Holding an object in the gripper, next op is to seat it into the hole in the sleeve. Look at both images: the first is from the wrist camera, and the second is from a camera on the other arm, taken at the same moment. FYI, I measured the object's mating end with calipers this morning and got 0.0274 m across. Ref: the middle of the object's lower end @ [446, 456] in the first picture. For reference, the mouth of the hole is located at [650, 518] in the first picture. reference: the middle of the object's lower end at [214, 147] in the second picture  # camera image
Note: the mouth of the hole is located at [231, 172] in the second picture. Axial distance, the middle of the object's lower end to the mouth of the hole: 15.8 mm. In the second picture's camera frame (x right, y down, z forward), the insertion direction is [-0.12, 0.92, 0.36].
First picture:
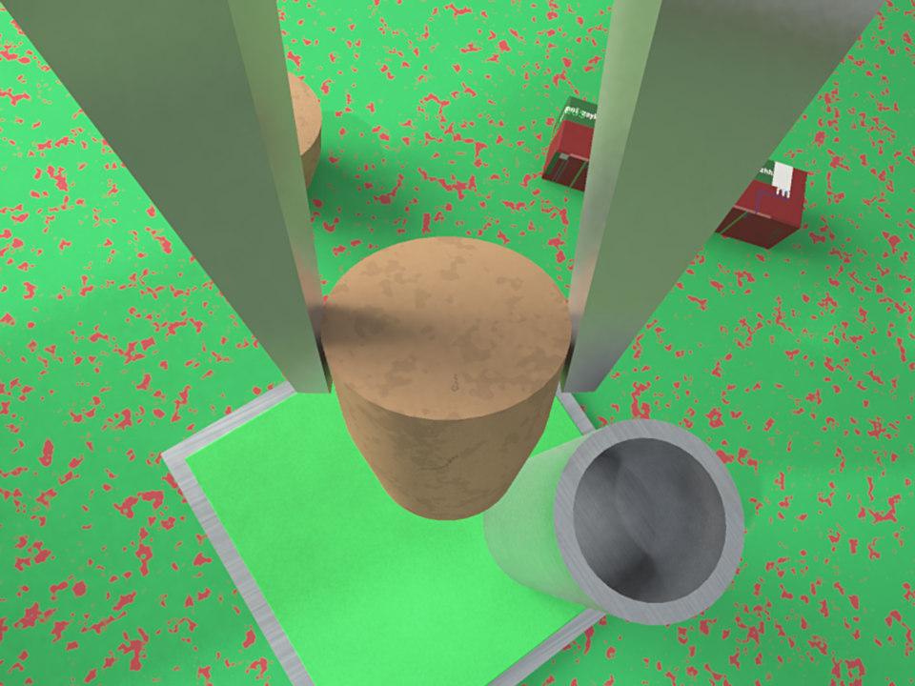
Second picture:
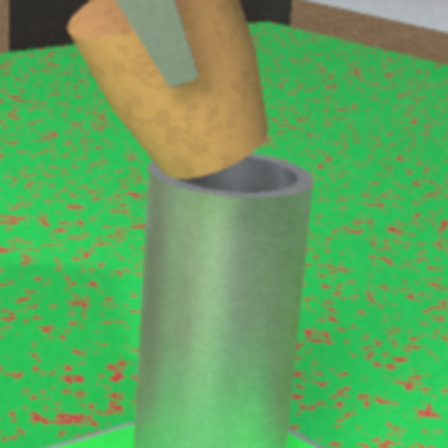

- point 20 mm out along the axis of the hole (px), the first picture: [706, 515]
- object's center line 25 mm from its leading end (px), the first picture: [446, 344]
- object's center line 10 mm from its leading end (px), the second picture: [193, 99]
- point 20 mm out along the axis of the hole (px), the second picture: [239, 80]
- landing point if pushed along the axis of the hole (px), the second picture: [208, 229]
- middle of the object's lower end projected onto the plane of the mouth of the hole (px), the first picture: [434, 466]

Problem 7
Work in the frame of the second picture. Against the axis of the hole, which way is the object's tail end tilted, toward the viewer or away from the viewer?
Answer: toward

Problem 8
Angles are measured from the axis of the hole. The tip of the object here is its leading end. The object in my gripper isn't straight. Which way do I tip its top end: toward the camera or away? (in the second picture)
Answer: Away from the camera.

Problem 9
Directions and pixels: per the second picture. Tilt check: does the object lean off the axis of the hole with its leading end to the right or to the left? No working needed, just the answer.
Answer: right

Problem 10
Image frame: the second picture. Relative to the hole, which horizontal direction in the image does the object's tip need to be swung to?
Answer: Left

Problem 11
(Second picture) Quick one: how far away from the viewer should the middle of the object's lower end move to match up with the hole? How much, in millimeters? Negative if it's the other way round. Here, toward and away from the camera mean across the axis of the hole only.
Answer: 39

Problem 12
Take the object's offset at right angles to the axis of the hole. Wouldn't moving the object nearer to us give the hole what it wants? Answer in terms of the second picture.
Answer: No

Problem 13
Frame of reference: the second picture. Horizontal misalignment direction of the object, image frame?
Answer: left

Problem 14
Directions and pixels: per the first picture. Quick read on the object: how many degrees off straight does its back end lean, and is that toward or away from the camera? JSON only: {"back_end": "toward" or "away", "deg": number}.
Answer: {"back_end": "toward", "deg": 1.9}
